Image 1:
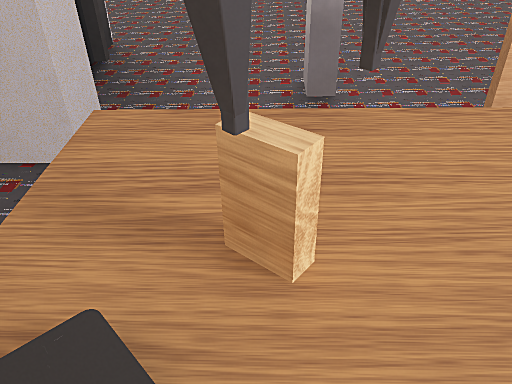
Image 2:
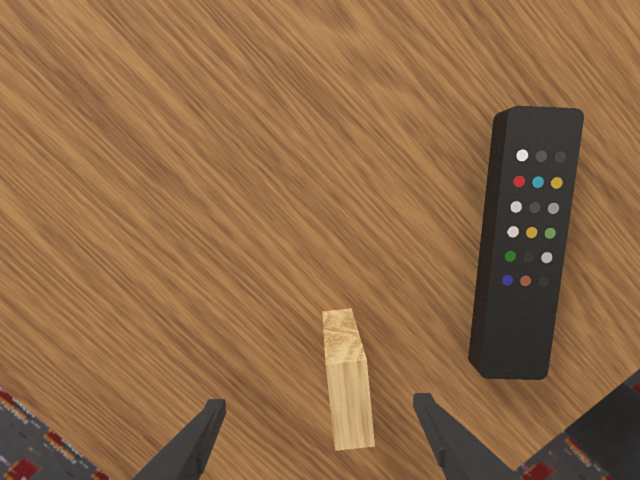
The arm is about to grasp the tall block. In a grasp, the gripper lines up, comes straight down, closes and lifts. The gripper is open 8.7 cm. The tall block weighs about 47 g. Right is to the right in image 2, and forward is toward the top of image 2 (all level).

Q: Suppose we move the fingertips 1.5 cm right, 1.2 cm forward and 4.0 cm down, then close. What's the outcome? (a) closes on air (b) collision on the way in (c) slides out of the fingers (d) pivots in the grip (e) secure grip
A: e

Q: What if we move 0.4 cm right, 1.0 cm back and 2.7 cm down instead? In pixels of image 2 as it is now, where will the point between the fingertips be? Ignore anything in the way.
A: (326, 391)

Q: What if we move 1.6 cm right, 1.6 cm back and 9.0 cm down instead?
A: (341, 349)

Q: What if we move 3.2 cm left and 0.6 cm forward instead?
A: (250, 393)

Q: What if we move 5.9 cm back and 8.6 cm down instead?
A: (318, 408)
